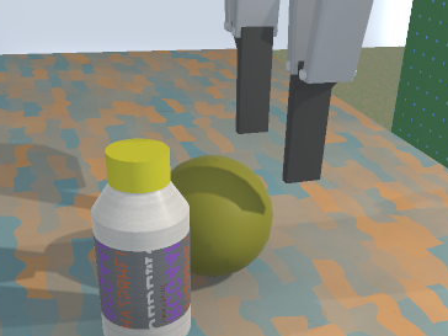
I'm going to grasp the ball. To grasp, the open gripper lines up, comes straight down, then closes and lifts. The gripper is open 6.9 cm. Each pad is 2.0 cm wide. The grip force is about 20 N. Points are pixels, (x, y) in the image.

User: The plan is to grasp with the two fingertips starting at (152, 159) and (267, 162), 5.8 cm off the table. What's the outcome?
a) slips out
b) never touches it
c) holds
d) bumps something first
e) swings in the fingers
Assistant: a
